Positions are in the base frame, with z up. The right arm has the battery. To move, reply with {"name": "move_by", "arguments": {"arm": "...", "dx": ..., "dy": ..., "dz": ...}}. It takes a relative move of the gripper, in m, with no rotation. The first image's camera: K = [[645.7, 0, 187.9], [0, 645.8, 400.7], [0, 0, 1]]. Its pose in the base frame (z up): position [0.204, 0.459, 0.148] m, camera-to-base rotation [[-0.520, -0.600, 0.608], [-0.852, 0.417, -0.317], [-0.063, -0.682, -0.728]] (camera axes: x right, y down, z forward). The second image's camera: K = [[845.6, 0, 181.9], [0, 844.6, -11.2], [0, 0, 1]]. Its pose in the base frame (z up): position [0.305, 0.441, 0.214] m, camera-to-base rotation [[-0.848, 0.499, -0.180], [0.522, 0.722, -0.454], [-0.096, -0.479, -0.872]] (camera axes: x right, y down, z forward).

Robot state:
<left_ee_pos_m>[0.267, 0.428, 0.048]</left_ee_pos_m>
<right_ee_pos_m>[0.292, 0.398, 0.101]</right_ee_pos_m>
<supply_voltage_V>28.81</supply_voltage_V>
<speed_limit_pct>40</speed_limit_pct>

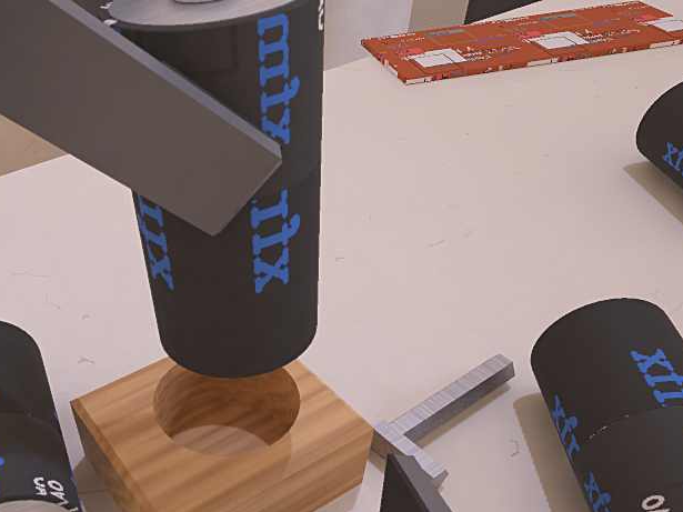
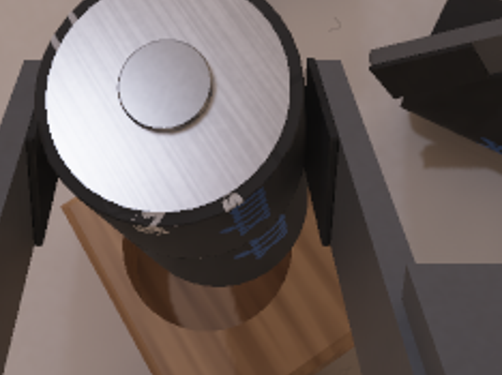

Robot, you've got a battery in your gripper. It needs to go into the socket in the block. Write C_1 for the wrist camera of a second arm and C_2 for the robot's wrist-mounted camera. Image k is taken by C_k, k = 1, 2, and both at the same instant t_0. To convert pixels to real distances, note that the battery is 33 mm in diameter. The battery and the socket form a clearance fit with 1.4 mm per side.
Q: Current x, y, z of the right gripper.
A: [0.292, 0.398, 0.101]
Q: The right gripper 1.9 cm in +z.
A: {"name": "move_by", "arguments": {"arm": "right", "dx": 0.000, "dy": 0.000, "dz": 0.019}}
